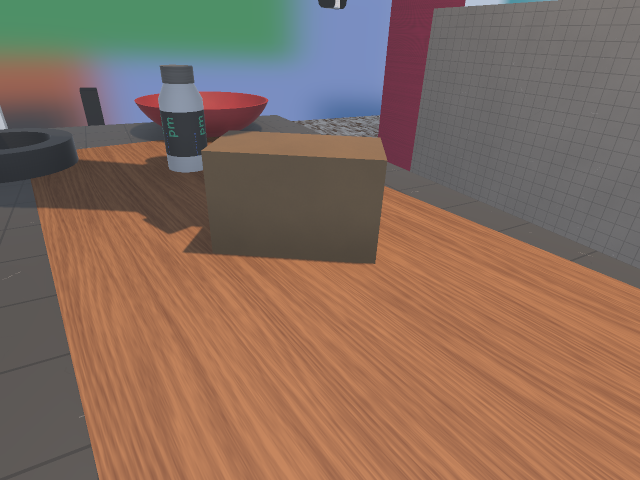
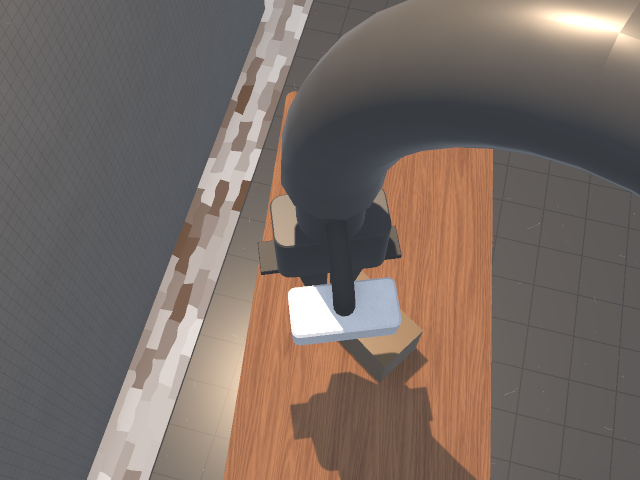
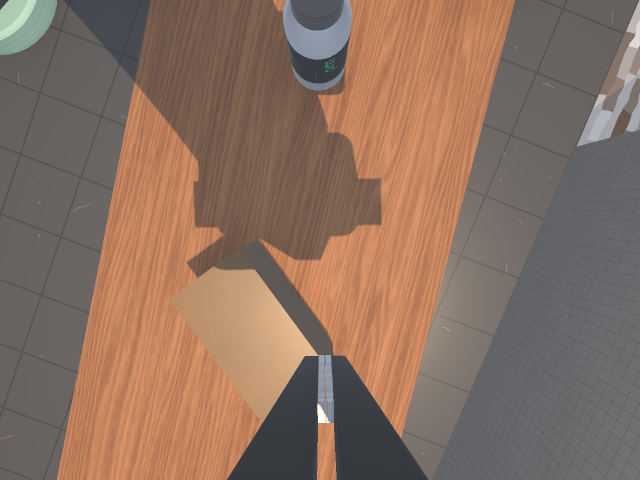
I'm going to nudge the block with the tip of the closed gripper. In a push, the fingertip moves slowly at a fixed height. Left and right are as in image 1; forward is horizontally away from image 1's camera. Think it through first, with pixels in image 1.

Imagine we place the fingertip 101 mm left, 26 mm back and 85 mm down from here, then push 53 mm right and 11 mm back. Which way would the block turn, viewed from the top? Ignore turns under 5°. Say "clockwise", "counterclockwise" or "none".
Center of mass: (298, 193)
Path: (168, 155) to (249, 163)
Looking along the push, its line passes 1 mm right of the center of mass.
That leaves almost no lever to turn it.
Answer: none
